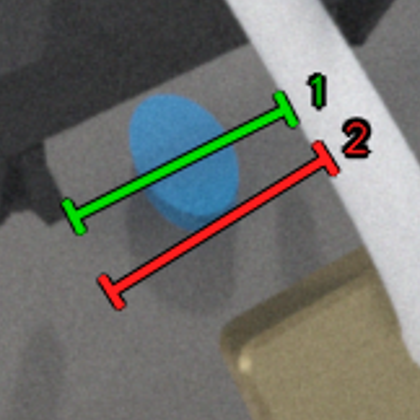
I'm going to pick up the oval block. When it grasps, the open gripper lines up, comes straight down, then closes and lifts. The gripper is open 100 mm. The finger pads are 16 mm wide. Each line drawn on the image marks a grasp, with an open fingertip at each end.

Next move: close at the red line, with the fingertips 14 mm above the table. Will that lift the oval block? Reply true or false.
false
